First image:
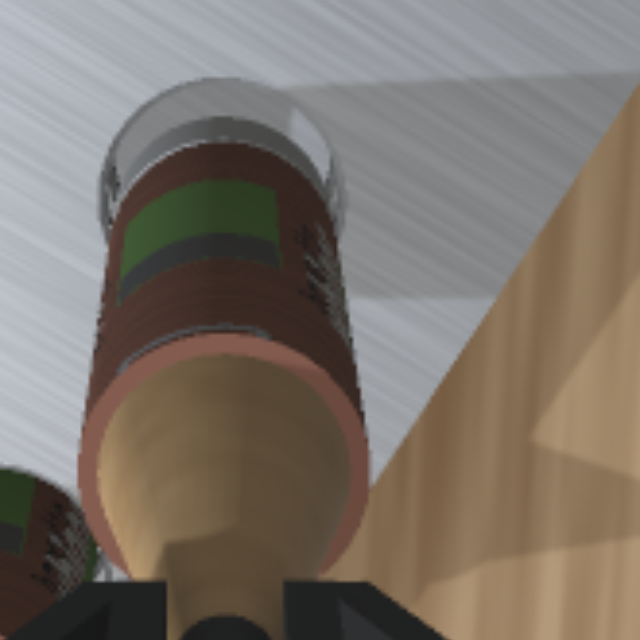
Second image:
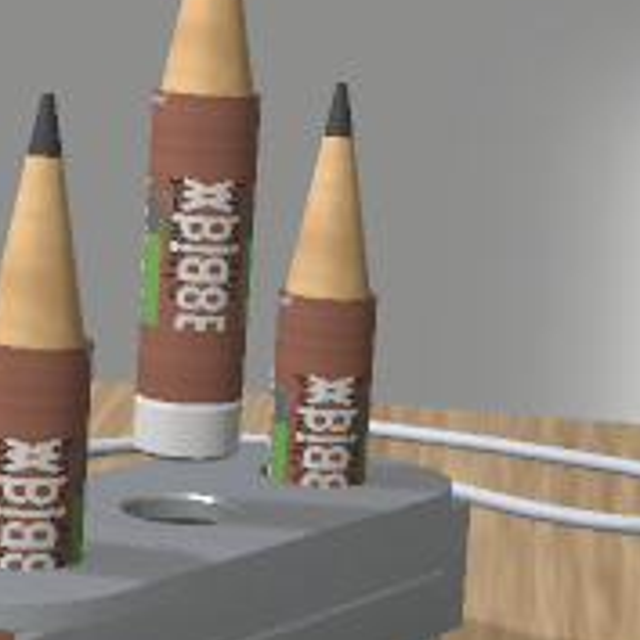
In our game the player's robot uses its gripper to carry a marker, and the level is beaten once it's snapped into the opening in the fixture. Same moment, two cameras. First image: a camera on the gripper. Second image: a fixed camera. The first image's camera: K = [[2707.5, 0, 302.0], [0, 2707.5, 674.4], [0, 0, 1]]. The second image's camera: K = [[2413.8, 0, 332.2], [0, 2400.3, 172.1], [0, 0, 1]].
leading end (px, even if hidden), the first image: (223, 223)
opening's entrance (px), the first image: (222, 201)
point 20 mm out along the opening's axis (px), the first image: (222, 267)
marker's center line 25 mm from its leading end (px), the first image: (223, 313)
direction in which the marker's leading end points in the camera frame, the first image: [-0.03, -0.40, 0.91]
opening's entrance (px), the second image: (181, 508)
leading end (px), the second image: (185, 451)
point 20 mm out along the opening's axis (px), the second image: (189, 387)
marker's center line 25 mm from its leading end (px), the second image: (195, 299)
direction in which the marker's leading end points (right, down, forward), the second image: [-0.07, 0.99, 0.11]
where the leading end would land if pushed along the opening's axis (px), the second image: (182, 507)
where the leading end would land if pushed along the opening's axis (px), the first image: (222, 194)
